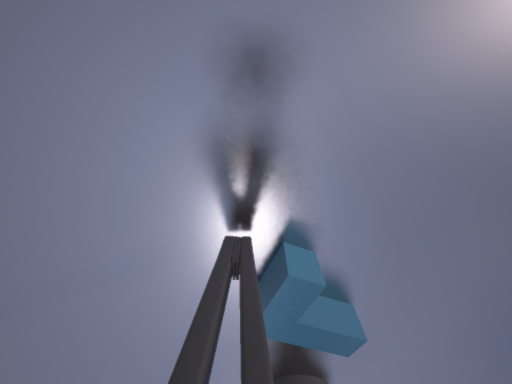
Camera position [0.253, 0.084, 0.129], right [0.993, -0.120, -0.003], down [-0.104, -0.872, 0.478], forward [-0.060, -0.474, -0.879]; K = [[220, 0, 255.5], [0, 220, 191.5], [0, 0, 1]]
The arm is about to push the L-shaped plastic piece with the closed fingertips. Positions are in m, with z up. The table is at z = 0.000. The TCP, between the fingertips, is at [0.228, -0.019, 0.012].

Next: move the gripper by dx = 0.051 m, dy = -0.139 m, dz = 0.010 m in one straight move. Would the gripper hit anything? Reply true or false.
true

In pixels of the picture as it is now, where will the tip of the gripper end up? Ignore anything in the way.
[314, 358]

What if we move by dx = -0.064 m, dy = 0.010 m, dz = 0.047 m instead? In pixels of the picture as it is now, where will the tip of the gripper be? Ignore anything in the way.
[103, 305]
